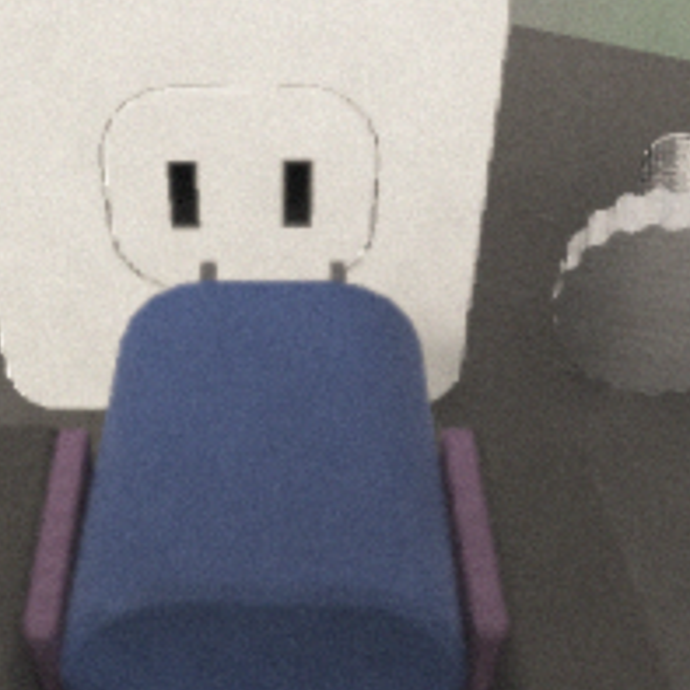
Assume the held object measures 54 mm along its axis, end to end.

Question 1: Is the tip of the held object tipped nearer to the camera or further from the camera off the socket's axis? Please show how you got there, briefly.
If it were straight, the held object would be seen about 33° from end-on
It's seen about 31° from end-on
Its back end leans 33 - 31 = 2° nearer to the camera, so its tip points further from the camera
=> further

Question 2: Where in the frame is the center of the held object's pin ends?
(272, 287)

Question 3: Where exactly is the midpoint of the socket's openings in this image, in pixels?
(240, 195)

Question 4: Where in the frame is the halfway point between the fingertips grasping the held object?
(265, 501)

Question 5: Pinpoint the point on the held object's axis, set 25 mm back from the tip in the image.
(269, 442)

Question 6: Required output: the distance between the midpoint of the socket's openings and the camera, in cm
13.5 cm

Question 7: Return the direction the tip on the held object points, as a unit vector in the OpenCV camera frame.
[0.02, -0.72, 0.70]

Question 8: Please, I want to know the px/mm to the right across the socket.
9.0

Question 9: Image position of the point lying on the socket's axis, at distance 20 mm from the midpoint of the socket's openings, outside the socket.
(237, 296)

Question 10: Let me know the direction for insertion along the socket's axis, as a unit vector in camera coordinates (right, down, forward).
[0.00, -0.74, 0.67]

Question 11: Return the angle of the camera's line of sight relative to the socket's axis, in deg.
29°

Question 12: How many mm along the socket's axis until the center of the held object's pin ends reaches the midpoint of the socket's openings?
18.4 mm

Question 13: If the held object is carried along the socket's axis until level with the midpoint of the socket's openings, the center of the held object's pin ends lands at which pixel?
(272, 194)

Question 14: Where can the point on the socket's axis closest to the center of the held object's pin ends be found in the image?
(238, 288)

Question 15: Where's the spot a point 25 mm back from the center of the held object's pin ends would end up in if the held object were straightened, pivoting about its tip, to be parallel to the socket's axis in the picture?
(274, 450)

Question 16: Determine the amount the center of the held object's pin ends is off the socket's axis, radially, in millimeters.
3.5 mm
